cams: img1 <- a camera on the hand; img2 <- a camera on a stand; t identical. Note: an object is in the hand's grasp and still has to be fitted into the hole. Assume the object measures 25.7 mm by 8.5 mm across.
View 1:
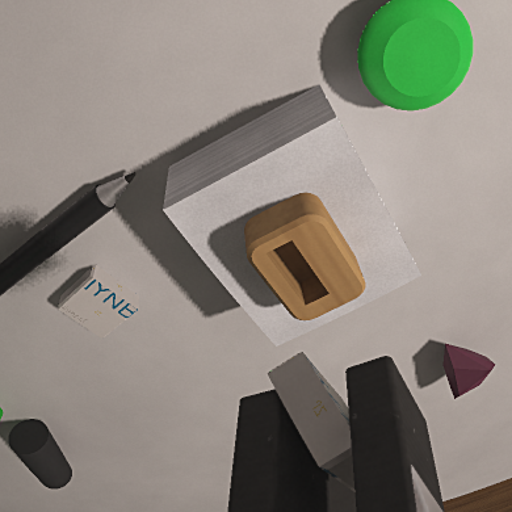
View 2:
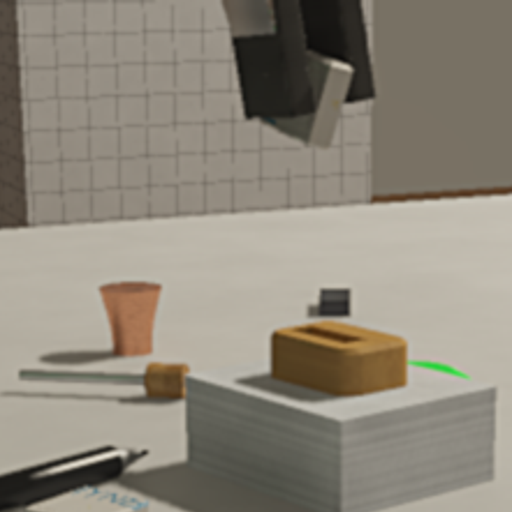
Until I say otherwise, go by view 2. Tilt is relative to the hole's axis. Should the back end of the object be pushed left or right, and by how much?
Left, 16.7°
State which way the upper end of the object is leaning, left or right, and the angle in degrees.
Right, 16.7 degrees
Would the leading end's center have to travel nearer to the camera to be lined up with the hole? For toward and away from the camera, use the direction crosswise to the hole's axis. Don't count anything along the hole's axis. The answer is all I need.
yes
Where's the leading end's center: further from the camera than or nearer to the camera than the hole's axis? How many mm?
further, 14.1 mm
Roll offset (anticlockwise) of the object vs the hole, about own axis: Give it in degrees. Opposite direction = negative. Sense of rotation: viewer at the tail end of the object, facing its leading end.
-3.3
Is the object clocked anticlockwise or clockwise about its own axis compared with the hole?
clockwise
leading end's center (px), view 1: x=305, y=384
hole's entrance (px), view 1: x=298, y=274
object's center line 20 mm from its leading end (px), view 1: x=349, y=454
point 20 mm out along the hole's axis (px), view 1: x=308, y=317
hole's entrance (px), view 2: x=327, y=334
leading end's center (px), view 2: x=293, y=137
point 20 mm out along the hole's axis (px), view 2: x=327, y=270
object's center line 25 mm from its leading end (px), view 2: x=317, y=56
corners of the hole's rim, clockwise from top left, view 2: x=288, y=329, x=311, y=325, x=367, y=339, x=344, y=343
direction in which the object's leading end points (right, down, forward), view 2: [-0.28, 0.91, 0.31]
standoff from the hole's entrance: 58.1 mm
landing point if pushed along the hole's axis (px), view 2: x=294, y=325
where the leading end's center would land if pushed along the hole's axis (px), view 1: x=276, y=235
